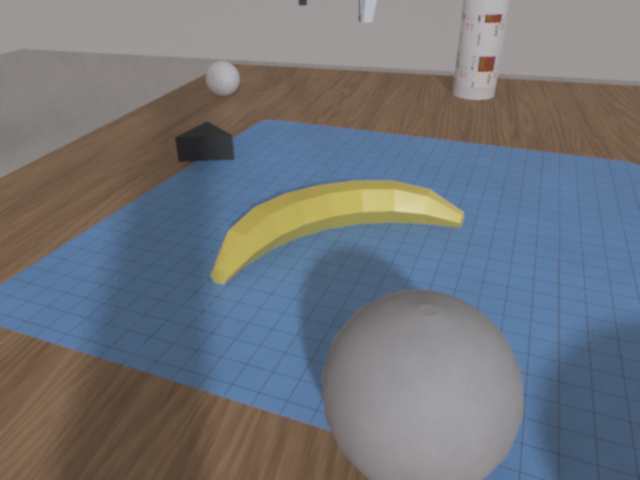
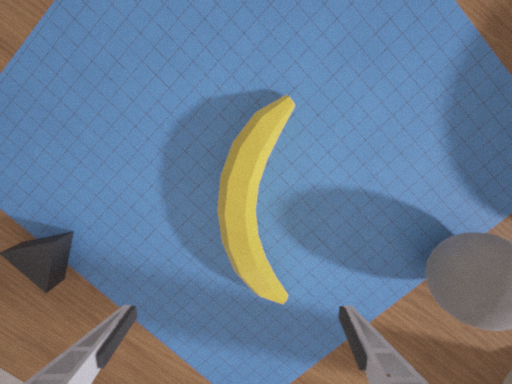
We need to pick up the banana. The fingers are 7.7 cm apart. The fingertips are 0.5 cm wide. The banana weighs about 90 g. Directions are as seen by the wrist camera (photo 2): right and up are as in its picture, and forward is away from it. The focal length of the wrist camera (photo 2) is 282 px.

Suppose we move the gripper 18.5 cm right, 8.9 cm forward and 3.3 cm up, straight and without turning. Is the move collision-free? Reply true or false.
true

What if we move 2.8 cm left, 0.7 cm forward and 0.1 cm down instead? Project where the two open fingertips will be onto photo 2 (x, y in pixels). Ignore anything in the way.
[77, 306] and [264, 307]
